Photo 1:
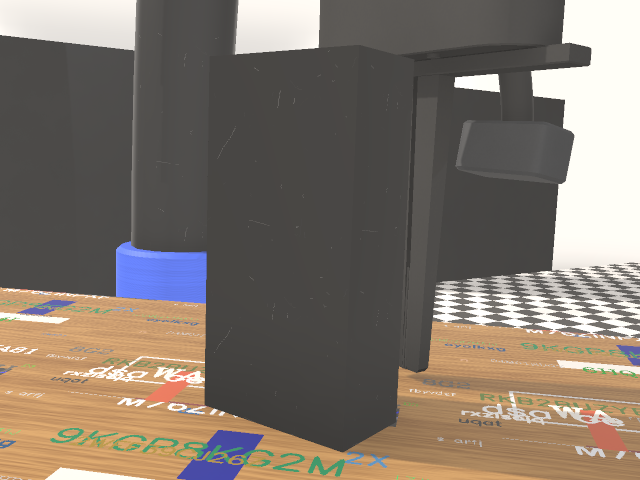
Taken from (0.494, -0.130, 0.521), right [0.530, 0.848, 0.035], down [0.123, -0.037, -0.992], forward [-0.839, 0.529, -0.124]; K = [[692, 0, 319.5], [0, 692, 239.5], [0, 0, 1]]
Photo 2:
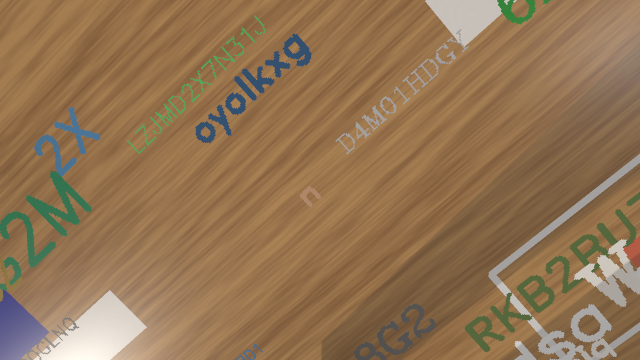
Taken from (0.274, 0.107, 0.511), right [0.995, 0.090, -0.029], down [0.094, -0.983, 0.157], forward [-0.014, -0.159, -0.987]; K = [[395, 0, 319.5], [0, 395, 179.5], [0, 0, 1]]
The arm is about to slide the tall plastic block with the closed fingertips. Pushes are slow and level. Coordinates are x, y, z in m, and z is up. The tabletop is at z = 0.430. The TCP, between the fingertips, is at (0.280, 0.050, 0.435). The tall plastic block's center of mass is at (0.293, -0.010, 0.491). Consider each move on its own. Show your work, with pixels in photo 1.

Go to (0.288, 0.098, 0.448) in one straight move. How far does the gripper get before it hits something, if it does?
Path of the gripper's tip: (408, 367) to (506, 327)
Height above the table: 0.005 m to 0.018 m
Nothing is in the way.
Answer: All the way

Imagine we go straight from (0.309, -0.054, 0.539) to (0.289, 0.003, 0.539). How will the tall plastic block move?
Center of mass: (303, 241)
Path: (201, 84) to (335, 102)
The push is 0.109 m up, and the edge of the base is 0.016 m past the center of mass.
Tipping takes table friction over about 0.1, and most tables have more.
Answer: It starts to tip over.

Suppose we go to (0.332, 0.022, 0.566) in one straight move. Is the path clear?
Path of the gripper's tip: (408, 367) to (466, 11)
Height above the table: 0.005 m to 0.136 m
Nothing is in the way.
Answer: Yes
